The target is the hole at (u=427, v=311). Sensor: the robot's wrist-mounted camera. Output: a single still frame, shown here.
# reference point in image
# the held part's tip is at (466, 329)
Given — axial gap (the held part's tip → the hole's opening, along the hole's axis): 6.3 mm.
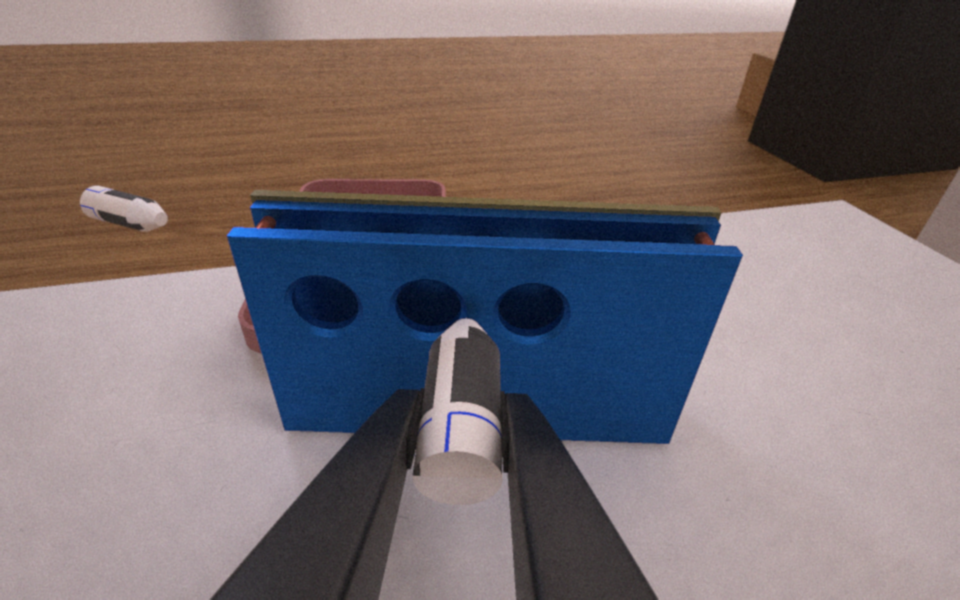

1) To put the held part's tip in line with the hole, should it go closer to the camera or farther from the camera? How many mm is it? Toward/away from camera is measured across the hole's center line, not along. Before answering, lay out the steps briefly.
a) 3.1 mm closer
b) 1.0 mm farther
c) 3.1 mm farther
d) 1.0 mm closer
Leading end at (466, 329), hole at (427, 311)
Gap along the axis ≈ 6.3 mm
Pushed straight in, it lands at (467, 317)
Its miss has a component of 2.3 px farther from the camera
Scale that way ≈ 2.23 px/mm
Offset = 2.3 / 2.23 = 1.0 mm
=> d

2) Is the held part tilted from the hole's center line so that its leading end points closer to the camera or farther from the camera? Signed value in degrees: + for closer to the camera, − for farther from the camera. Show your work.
If it were straight, the held part would be seen about 40° from end-on
It's seen about 40° from end-on
Its rear end leans 40 - 40 = 0°
=> 0

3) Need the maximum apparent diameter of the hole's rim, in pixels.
67 px

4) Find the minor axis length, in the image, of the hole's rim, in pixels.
52 px

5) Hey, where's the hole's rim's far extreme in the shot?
(425, 336)

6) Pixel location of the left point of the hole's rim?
(394, 307)

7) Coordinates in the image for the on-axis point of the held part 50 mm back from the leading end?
(459, 450)

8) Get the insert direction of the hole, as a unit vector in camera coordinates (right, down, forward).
[0.02, -0.60, 0.80]

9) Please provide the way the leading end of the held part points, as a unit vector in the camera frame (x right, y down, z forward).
[0.02, -0.60, 0.80]

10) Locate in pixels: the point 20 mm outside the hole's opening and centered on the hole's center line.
(421, 349)

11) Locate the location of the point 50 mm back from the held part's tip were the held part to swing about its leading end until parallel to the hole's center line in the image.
(458, 450)

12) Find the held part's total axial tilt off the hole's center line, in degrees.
0°
